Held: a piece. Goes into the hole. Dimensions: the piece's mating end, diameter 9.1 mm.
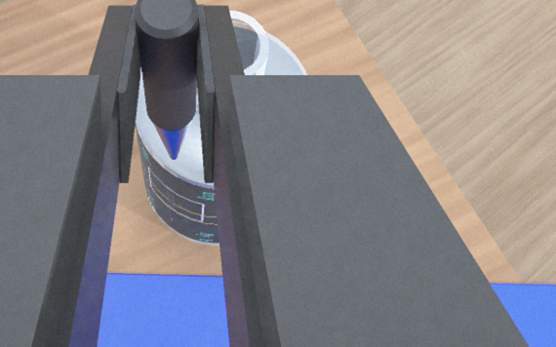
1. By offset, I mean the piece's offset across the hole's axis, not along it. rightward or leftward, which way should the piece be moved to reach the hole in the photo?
rightward

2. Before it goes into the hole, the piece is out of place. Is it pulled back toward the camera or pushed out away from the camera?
Pulled back
